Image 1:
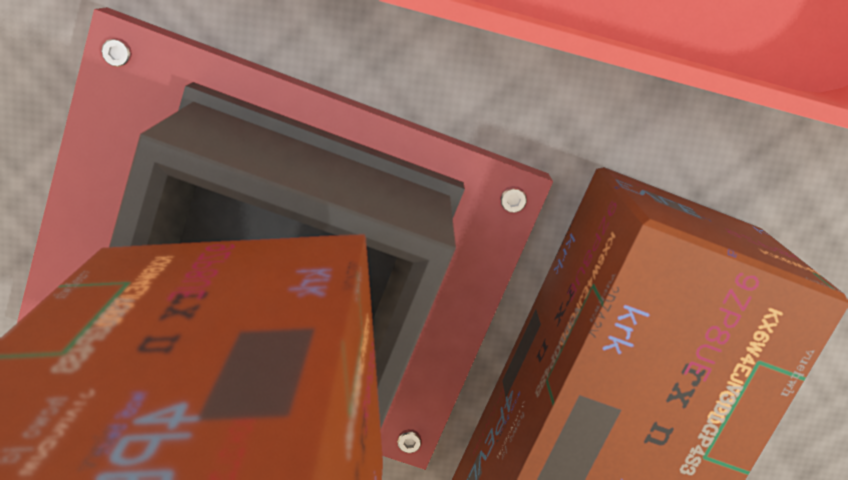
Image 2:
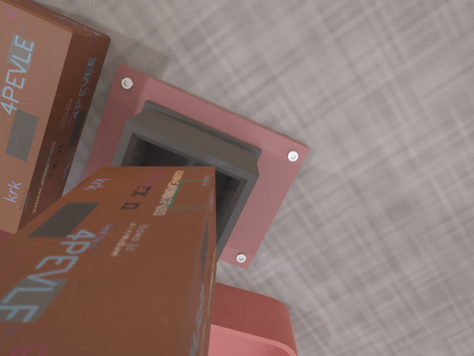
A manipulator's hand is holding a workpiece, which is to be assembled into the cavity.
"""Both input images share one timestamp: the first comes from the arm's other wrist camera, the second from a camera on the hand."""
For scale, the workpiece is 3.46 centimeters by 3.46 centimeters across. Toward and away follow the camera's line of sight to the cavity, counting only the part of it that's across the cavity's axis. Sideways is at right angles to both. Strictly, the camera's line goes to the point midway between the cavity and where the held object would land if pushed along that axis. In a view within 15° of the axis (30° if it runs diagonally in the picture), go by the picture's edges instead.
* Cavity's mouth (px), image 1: (252, 334)
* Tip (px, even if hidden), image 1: (250, 357)
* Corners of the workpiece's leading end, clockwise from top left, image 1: (112, 251), (358, 239), (376, 453), (151, 464)
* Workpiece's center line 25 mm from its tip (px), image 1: (205, 460)
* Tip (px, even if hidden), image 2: (162, 217)
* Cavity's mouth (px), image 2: (170, 208)
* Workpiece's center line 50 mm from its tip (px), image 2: (109, 328)
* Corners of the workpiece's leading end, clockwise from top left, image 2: (105, 168), (211, 168), (214, 261), (117, 261)
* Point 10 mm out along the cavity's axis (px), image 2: (164, 221)
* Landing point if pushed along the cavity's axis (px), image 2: (166, 208)
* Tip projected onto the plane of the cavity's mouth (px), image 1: (259, 335)
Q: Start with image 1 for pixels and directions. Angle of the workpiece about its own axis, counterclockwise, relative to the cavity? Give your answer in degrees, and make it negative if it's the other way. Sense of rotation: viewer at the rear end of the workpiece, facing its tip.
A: 23.9
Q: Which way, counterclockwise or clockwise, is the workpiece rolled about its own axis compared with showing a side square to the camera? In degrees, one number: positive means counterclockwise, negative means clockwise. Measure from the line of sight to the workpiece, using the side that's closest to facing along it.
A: 27.8
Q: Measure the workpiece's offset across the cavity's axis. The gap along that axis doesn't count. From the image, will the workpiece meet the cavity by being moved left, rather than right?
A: Yes
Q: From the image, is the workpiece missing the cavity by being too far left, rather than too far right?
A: No
